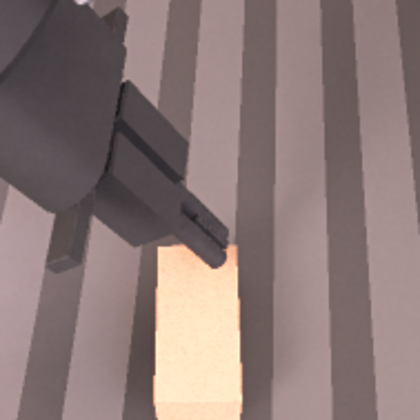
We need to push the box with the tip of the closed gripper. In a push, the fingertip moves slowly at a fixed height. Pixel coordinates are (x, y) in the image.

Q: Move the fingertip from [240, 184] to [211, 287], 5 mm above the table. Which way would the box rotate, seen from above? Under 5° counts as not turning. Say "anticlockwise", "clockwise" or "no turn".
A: no turn
